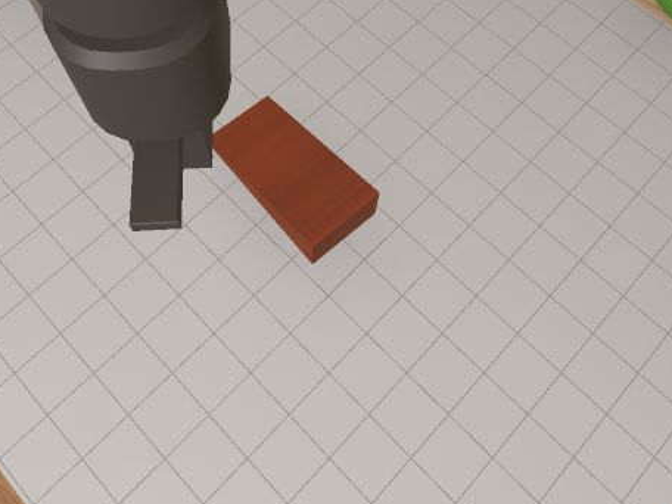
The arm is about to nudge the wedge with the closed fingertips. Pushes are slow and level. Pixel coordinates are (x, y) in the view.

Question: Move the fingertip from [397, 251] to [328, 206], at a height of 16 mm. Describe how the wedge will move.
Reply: It slides along with almost no turn.
